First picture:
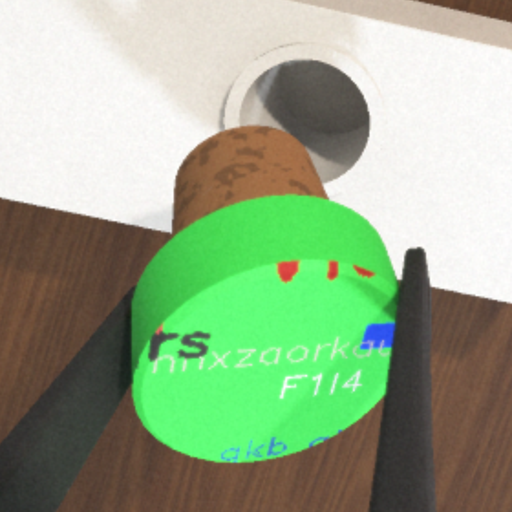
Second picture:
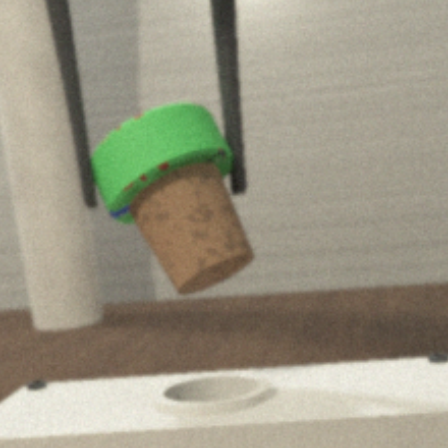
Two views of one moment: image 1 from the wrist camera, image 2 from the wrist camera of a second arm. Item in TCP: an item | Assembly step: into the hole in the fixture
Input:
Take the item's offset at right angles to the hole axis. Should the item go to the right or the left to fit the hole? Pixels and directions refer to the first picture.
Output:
It should go to the right.
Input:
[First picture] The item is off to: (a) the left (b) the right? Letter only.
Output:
a
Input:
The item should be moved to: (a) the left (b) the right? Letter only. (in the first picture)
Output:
b
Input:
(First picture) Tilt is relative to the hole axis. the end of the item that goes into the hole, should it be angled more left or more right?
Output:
right
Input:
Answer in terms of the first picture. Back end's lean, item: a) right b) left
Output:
a
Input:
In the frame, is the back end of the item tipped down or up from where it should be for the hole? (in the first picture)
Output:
down
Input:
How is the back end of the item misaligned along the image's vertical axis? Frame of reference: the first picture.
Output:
Tilted down
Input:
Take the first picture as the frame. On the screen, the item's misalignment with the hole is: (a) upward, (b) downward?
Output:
(b) downward
